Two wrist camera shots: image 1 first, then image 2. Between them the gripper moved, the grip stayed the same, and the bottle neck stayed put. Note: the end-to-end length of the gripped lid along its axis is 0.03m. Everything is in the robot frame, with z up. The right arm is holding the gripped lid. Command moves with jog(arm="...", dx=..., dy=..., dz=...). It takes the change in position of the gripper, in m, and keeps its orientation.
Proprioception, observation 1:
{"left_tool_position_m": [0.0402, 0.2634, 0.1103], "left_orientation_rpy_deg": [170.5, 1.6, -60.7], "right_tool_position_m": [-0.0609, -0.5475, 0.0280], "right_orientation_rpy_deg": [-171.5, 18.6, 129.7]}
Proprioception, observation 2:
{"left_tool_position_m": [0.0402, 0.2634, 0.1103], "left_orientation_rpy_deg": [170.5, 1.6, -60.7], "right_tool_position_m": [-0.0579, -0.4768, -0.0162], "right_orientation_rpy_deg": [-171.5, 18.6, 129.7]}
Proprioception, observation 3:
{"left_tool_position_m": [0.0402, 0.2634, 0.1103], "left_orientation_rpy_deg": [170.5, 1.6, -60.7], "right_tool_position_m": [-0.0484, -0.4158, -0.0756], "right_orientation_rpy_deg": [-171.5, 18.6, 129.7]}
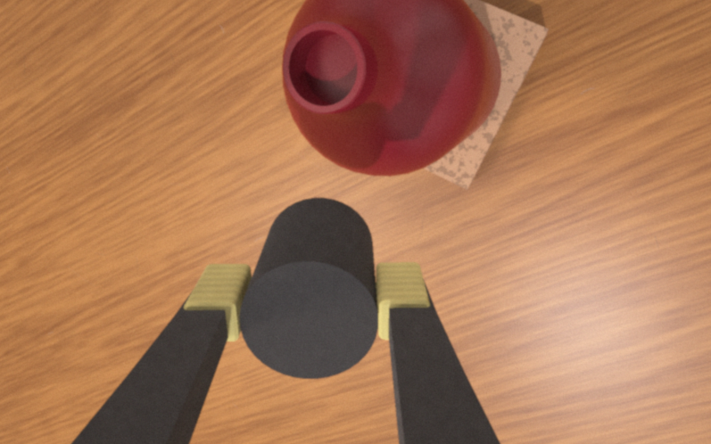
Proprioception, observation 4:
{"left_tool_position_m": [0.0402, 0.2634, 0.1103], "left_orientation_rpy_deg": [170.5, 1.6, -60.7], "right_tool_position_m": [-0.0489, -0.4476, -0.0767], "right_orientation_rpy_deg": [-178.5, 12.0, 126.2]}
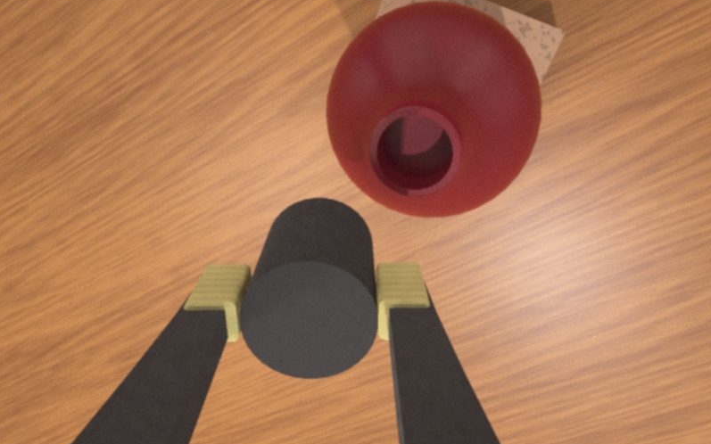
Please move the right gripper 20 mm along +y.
jog(arm="right", dx=0.0000, dy=0.0200, dz=0.0000)
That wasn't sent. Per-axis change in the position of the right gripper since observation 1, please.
[0.0120, 0.0999, -0.1047]
